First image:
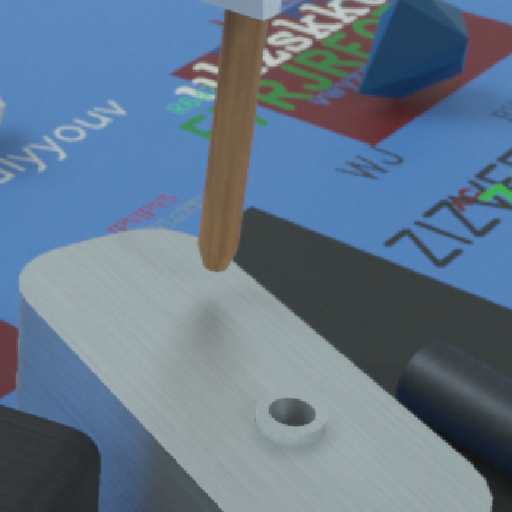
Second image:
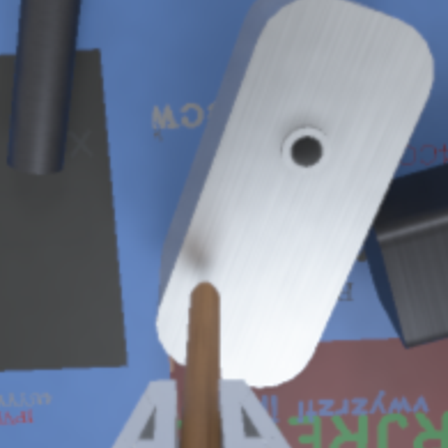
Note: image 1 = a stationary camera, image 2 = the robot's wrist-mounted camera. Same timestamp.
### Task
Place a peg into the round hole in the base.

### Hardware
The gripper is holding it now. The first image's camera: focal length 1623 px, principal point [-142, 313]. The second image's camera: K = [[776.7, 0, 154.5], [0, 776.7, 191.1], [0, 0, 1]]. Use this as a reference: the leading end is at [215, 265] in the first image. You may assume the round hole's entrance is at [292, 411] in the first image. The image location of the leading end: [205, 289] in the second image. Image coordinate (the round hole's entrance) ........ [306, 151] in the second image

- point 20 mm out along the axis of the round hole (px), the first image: [311, 277]
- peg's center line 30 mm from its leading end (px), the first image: [240, 66]
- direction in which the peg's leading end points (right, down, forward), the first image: [0.01, 0.84, 0.54]
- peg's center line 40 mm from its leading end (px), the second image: [201, 418]
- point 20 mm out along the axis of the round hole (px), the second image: [326, 187]
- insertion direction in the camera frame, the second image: [0.03, -0.32, 0.95]
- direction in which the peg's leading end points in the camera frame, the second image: [0.07, -0.32, 0.94]
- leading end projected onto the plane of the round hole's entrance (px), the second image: [204, 285]
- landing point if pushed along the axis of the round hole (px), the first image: [214, 277]
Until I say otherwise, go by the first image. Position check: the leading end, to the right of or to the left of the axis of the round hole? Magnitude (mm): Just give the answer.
left, 12.0 mm
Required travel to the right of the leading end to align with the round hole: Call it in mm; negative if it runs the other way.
12.0
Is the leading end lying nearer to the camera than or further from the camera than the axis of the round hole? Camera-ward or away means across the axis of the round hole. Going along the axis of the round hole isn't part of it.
further
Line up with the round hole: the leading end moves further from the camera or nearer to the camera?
nearer
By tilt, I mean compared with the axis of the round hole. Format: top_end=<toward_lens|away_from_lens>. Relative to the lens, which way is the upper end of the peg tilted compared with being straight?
top_end=away_from_lens
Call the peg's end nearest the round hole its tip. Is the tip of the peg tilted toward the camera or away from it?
toward
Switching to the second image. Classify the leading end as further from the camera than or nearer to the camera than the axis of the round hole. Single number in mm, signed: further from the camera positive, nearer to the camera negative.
20.8
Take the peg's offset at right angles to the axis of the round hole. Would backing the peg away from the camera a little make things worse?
Yes
